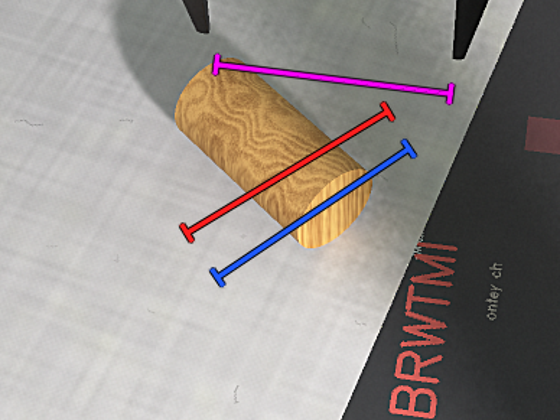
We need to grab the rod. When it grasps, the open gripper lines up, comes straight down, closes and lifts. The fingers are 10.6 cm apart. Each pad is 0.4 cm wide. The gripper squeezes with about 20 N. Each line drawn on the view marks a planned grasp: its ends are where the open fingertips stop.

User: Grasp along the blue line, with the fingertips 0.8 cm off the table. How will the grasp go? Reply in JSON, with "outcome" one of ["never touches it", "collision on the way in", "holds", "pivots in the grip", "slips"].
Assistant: {"outcome": "holds"}
